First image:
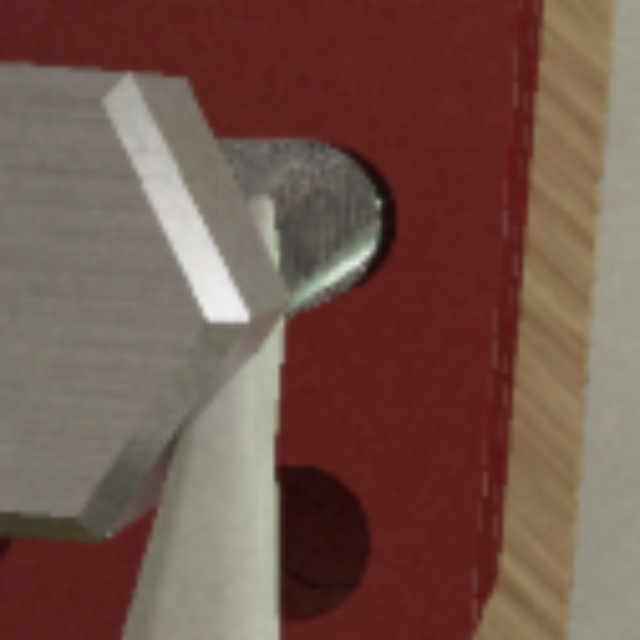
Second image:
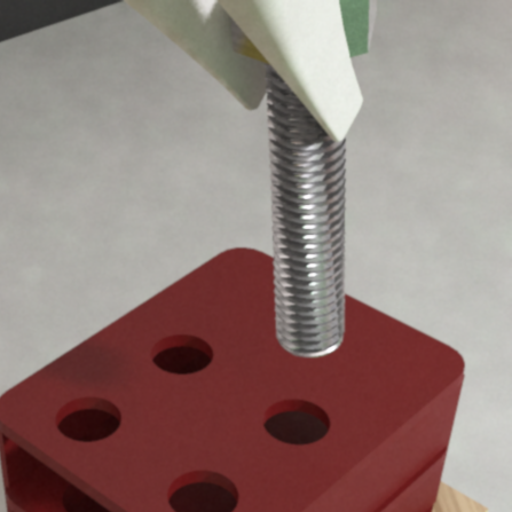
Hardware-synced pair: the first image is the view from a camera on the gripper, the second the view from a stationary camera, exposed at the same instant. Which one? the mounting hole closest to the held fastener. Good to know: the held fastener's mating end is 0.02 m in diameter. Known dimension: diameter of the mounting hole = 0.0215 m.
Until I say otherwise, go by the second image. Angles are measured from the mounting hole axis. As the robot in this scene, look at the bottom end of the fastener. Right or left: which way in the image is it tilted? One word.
right

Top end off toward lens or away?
toward

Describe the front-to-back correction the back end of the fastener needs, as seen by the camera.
Leaning away from the camera

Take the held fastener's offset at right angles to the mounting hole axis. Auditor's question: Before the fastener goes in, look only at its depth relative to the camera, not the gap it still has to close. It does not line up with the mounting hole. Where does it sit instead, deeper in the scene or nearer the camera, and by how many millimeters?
Nearer the camera, 3.9 mm

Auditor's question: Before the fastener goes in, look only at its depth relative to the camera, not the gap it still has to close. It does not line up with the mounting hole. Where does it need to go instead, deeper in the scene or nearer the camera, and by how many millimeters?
Deeper in the scene, 3.9 mm

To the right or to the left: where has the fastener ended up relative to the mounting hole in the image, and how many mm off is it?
To the right, 1.5 mm

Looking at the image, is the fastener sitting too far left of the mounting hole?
No

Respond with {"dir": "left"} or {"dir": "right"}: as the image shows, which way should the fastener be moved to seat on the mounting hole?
{"dir": "left"}
